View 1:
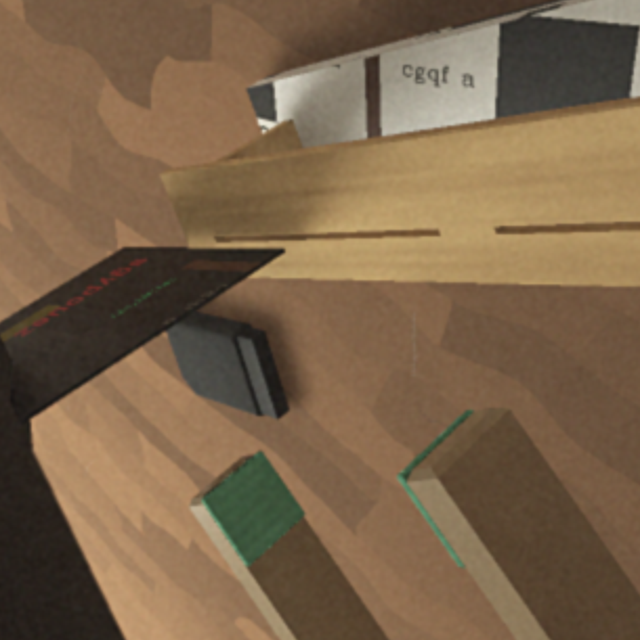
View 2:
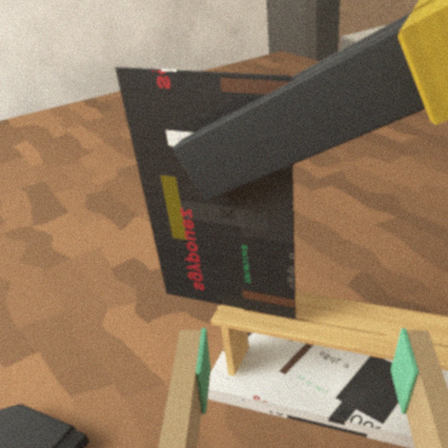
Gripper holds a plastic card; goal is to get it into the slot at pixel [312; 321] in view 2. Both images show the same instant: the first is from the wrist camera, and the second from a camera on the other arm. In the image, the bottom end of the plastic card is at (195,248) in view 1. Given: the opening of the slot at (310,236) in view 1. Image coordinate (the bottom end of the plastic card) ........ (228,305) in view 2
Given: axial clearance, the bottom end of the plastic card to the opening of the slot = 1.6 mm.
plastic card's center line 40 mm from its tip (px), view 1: (49,340)
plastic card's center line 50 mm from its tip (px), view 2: (213,188)
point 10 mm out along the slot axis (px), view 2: (312,301)
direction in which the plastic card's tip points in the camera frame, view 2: [0.05, 0.78, 0.62]
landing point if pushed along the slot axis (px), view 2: (229,308)
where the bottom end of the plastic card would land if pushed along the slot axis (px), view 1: (200,245)
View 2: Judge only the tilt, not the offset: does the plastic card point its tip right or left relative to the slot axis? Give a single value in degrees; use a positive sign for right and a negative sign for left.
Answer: -0.2
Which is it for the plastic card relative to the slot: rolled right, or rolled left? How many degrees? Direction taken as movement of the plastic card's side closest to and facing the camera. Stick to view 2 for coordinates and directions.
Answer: left, 1.2°
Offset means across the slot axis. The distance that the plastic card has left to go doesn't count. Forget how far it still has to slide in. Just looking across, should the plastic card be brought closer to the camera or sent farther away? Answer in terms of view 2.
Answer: closer
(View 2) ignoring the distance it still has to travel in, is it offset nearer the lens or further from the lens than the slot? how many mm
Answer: further from the lens, 10.5 mm
